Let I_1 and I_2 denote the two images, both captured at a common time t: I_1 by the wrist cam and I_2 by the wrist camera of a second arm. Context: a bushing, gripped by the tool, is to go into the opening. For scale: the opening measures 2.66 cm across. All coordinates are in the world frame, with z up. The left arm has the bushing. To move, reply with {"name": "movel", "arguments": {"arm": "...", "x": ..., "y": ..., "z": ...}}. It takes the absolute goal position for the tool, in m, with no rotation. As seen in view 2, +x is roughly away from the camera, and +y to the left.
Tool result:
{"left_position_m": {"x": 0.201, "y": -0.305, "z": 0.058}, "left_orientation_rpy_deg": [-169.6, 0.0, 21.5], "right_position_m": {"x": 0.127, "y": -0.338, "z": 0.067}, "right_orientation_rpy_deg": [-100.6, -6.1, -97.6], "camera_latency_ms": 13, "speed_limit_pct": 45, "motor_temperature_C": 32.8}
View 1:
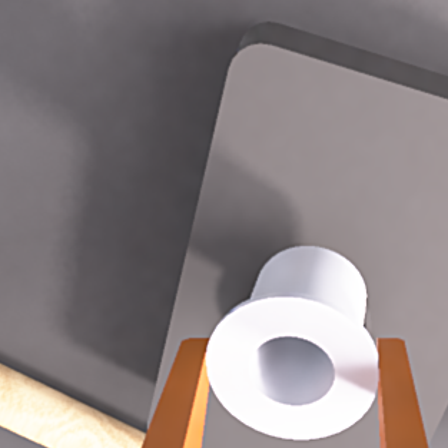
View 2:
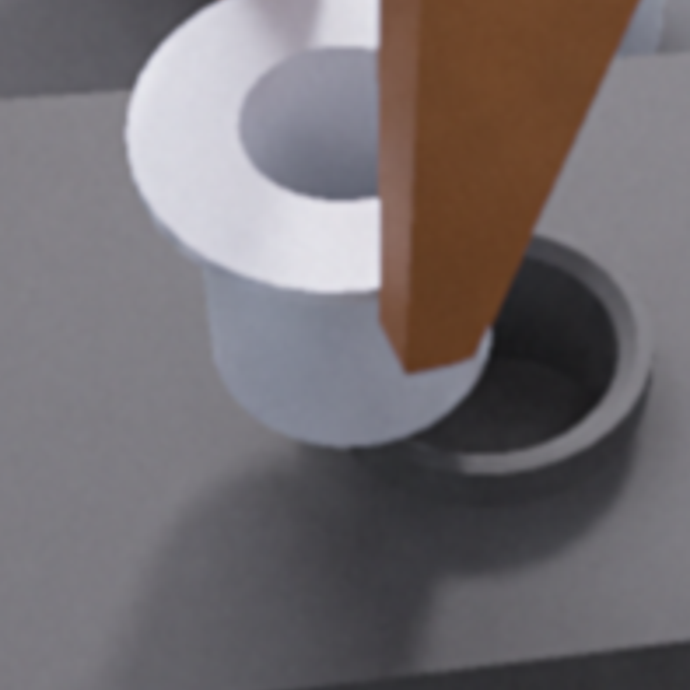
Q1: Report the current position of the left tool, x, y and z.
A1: {"x": 0.201, "y": -0.305, "z": 0.058}
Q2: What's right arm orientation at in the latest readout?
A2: [-100.6, -6.1, -97.6]
